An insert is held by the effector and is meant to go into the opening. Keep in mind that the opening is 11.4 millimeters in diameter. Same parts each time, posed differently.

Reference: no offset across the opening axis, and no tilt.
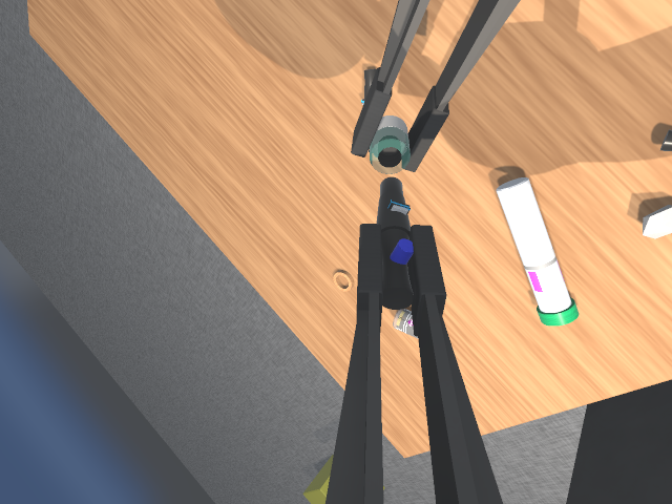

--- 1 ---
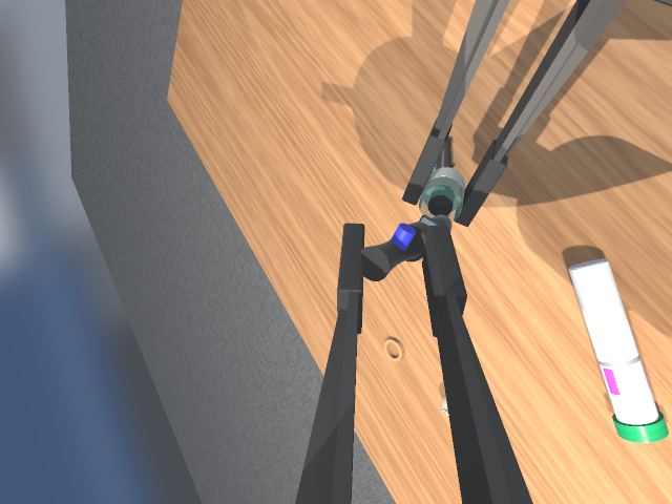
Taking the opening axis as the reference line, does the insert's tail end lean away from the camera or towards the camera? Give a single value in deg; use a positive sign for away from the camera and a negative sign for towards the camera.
-14
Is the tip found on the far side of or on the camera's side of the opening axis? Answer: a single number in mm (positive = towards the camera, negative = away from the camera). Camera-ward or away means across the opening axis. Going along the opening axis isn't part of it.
-5
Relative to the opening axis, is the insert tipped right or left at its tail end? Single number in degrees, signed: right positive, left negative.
-18
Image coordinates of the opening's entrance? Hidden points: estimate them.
(440, 206)
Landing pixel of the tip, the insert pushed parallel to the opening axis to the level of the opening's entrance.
(443, 216)

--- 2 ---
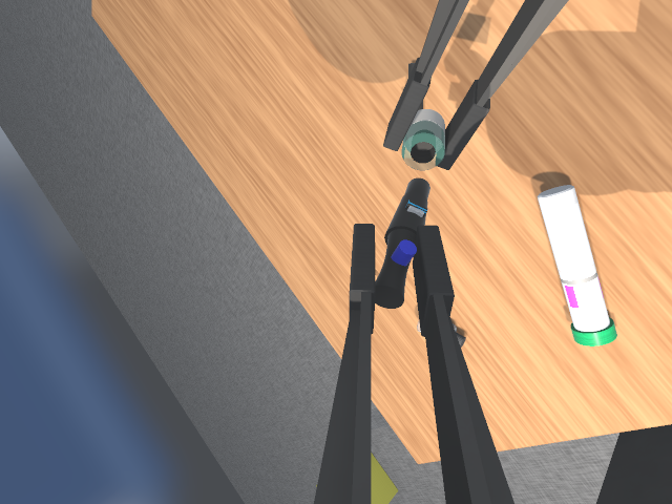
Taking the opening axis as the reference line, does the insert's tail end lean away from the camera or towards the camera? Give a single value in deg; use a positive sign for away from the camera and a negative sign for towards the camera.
0
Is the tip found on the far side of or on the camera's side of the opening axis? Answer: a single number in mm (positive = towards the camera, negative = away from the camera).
-5
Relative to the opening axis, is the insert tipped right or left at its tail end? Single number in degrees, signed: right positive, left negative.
-7
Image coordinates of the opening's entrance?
(422, 152)
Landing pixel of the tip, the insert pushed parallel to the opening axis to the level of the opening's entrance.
(421, 162)

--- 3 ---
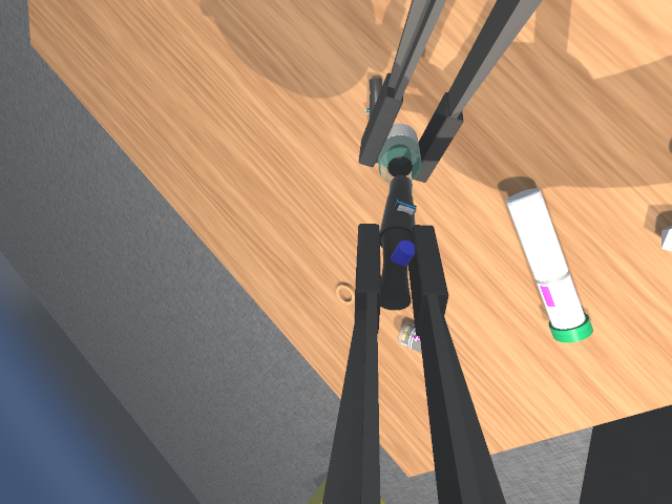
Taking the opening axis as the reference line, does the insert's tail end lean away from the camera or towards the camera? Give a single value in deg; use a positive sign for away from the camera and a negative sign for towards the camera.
2
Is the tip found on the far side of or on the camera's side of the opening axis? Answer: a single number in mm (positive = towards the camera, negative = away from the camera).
-2
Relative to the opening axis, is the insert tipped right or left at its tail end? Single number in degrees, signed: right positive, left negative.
-5
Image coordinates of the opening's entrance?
(399, 167)
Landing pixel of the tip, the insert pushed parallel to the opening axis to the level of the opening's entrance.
(399, 170)

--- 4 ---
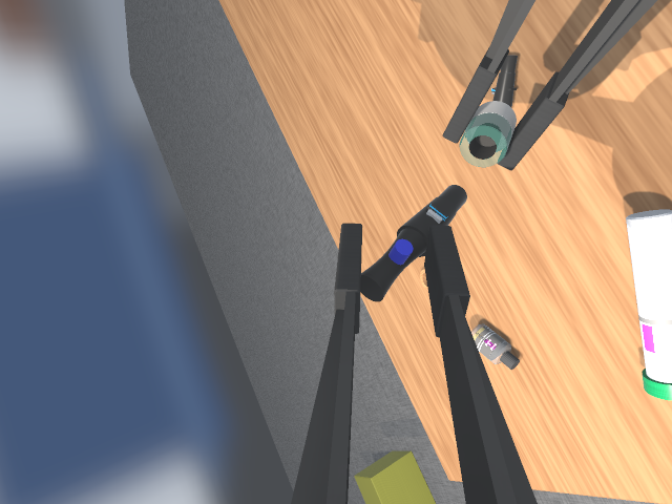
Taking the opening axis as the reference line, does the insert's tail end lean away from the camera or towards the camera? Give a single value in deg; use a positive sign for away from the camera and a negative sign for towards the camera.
2
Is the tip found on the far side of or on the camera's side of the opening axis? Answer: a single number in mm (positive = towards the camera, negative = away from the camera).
-14
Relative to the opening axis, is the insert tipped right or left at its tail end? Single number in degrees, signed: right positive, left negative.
-13
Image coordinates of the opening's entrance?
(482, 147)
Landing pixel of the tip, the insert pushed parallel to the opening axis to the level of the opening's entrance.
(466, 171)

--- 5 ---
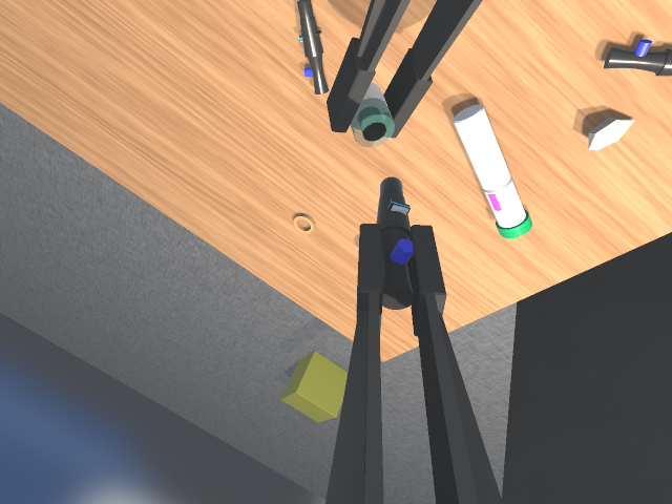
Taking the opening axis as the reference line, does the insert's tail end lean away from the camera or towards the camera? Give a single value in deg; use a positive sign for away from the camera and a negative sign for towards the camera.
-18
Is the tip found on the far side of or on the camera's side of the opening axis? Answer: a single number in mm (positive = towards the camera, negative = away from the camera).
-5
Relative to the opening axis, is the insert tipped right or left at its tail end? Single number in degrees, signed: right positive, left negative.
-10
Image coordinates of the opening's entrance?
(374, 132)
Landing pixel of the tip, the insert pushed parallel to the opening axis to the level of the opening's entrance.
(374, 139)

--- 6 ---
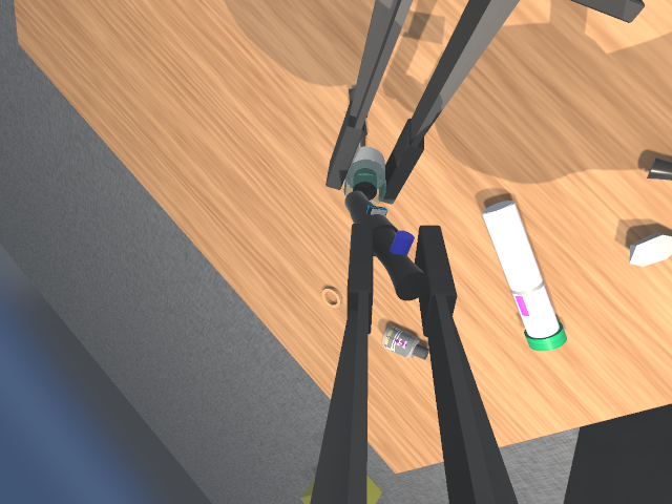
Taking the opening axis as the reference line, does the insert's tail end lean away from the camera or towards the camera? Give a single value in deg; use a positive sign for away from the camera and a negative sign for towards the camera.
-11
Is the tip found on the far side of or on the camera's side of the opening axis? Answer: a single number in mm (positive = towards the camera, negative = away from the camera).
1
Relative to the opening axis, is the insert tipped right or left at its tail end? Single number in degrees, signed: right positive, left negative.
19
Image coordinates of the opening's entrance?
(364, 191)
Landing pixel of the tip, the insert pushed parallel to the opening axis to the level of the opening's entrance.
(355, 189)

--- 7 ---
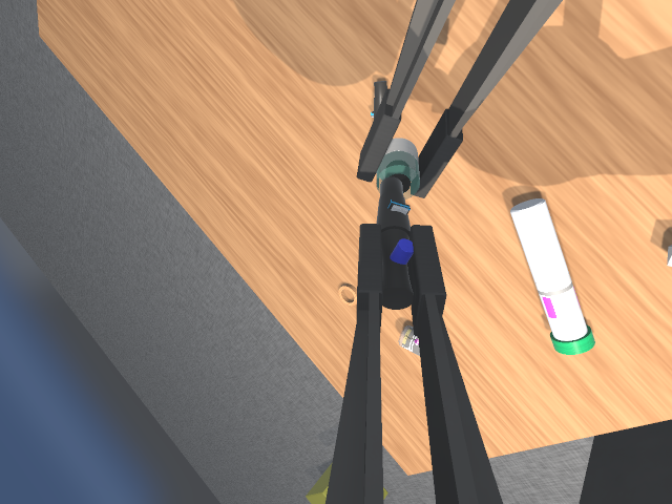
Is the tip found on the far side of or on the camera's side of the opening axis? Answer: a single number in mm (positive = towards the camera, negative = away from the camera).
2
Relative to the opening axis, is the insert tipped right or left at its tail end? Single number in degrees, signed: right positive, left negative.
2
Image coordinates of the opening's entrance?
(397, 184)
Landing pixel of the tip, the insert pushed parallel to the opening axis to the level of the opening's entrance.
(391, 181)
